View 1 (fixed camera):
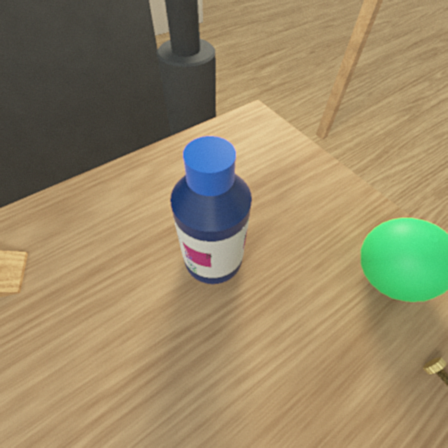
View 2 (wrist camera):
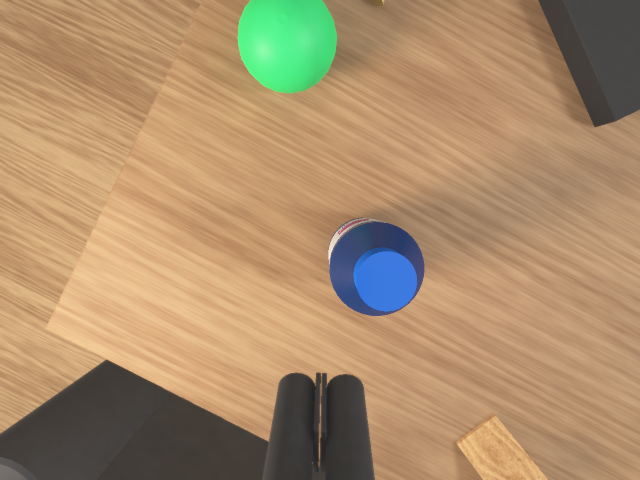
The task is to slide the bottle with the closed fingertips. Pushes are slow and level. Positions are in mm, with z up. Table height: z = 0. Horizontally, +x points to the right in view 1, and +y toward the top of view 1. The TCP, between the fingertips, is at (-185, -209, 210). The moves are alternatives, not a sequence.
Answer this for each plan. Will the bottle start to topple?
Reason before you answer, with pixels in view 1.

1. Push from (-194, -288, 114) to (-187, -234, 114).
Center of mass: (212, 225)
Path: (192, 239) to (212, 155)
The push is 114 mm up, and the edge of the base is 26 mm past the center of mass.
Tipping takes table friction over about 0.2, and most tables have more.
Answer: Yes

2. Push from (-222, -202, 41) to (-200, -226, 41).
Center of mass: (212, 225)
Path: (173, 193) to (197, 217)
The push is 41 mm up, and the edge of the base is 26 mm past the center of mass.
Tipping takes table friction over about 0.6, and most tables have less.
Answer: No

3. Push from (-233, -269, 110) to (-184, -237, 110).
Center of mass: (212, 225)
Path: (117, 209) to (217, 164)
The push is 110 mm up, and the edge of the base is 26 mm past the center of mass.
Tipping takes table friction over about 0.2, and most tables have more.
Answer: Yes

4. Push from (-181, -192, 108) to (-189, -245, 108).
Center of mass: (212, 225)
Path: (222, 118) to (208, 177)
The push is 108 mm up, and the edge of the base is 26 mm past the center of mass.
Tipping takes table friction over about 0.2, and most tables have more.
Answer: Yes

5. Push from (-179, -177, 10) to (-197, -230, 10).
Center of mass: (212, 225)
Path: (223, 194) to (203, 240)
The push is 10 mm up, and the edge of the base is 26 mm past the center of mass.
Tipping takes table friction over about 2.6, and most tables have less.
Answer: No
